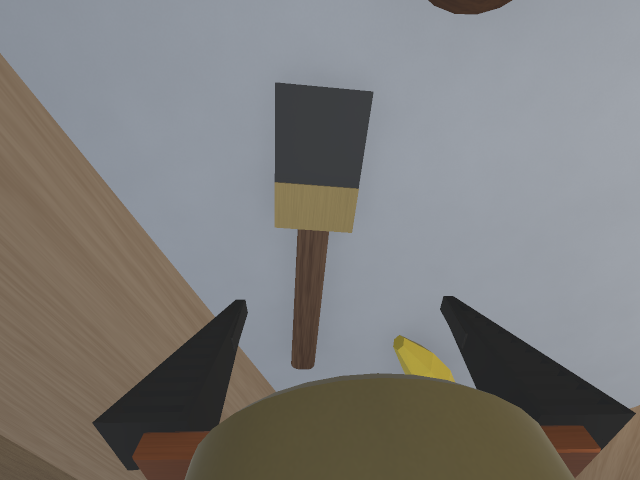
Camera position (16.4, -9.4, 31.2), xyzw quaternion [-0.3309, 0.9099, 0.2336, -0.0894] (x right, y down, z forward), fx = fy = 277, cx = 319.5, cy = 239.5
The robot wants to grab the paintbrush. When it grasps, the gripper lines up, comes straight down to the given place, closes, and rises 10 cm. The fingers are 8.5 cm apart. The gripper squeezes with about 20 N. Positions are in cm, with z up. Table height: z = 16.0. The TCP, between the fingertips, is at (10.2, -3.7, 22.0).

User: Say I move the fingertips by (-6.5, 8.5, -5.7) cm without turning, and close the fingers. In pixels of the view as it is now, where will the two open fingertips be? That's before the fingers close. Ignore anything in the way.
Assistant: (273, 357) and (378, 355)

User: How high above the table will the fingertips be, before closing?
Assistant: 0.3 cm

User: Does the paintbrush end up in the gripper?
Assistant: Yes.

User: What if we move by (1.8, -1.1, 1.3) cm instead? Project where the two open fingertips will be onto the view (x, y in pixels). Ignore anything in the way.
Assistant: (214, 289) and (450, 284)
